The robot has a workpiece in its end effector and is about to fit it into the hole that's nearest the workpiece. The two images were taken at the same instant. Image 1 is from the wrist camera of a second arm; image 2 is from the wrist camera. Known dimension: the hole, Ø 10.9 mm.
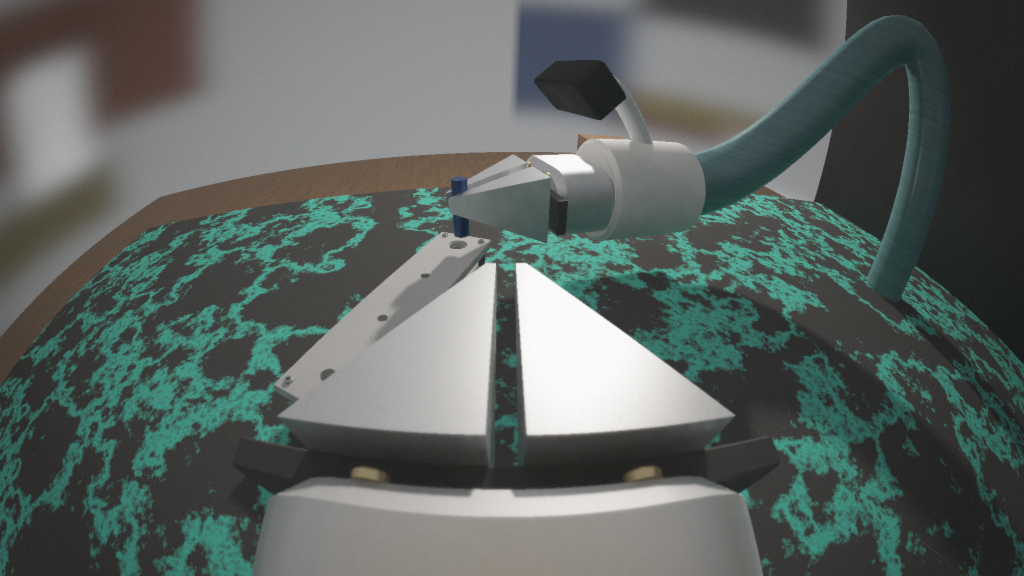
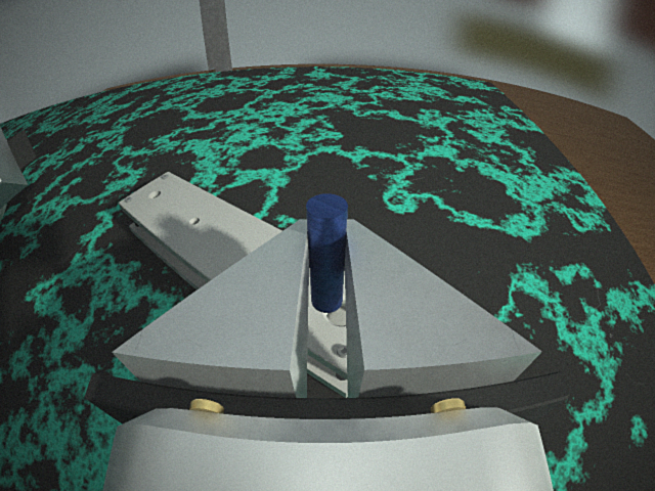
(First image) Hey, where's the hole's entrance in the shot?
(457, 244)

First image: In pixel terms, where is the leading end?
(461, 234)

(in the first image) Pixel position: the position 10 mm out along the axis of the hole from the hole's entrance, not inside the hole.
(456, 230)

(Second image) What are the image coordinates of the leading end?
(326, 300)

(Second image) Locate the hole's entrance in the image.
(341, 310)

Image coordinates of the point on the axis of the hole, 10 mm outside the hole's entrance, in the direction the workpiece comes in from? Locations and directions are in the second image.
(342, 292)

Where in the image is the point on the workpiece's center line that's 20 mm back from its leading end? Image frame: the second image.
(326, 255)

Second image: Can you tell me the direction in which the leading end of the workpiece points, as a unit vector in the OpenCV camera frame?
[-0.01, 0.74, 0.67]

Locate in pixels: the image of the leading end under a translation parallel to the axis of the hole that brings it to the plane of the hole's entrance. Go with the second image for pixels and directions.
(327, 316)

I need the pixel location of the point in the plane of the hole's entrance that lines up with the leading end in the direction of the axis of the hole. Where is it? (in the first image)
(462, 247)

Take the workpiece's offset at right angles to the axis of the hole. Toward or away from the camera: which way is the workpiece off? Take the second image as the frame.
Toward the camera

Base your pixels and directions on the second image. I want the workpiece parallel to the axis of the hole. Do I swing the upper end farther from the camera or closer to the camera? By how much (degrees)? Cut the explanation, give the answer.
1° closer

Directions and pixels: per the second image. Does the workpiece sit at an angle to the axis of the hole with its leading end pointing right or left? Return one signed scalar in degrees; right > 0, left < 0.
-1

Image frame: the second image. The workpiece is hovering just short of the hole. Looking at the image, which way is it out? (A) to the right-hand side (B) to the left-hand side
B

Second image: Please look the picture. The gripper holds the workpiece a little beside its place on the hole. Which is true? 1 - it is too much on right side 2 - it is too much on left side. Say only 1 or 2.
2
